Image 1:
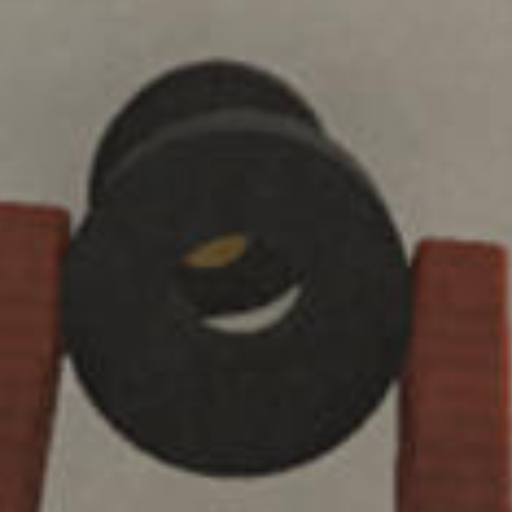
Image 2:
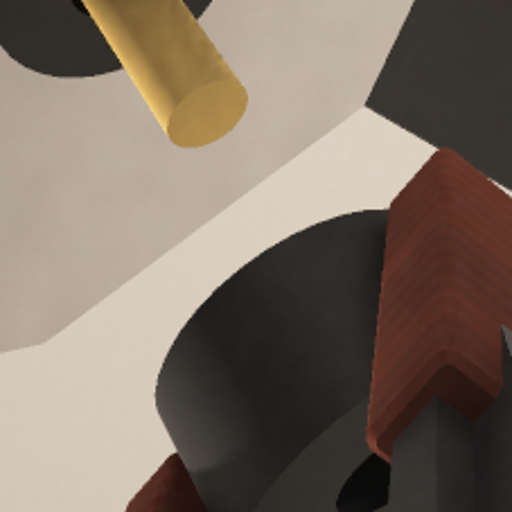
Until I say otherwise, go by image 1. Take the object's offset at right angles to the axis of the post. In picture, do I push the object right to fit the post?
No
